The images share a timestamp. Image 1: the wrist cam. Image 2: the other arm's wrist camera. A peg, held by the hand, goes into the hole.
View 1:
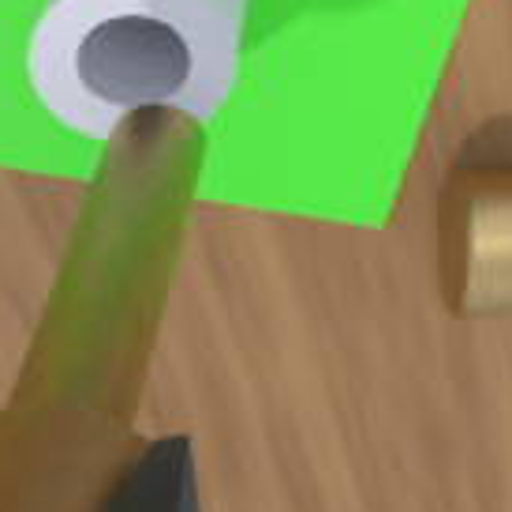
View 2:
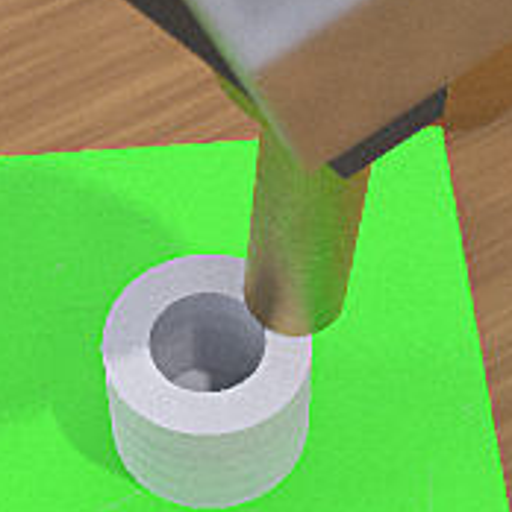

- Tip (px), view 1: [158, 142]
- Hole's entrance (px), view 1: [133, 62]
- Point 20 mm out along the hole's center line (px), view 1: [93, 198]
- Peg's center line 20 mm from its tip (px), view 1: [109, 294]
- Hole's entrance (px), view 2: [207, 341]
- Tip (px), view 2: [294, 291]
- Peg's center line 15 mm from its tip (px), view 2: [307, 207]
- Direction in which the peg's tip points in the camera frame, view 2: [-0.06, 0.50, 0.86]
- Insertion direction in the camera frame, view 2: [-0.01, 0.54, 0.84]
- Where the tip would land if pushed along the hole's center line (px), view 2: [294, 294]
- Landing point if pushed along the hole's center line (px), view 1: [159, 139]
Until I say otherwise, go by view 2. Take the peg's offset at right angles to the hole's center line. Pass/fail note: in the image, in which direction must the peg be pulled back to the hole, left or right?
Left
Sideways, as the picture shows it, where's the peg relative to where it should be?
Too far right
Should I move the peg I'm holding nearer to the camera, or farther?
I should move it nearer.
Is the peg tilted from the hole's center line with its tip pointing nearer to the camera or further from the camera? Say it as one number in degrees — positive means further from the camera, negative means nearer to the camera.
2.7
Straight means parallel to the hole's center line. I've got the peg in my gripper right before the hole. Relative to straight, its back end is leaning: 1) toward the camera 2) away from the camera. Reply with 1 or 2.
1
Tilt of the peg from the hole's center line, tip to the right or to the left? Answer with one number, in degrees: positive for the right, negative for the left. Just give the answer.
-3.1
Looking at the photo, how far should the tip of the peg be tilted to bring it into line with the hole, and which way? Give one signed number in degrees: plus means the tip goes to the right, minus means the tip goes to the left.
3.1°
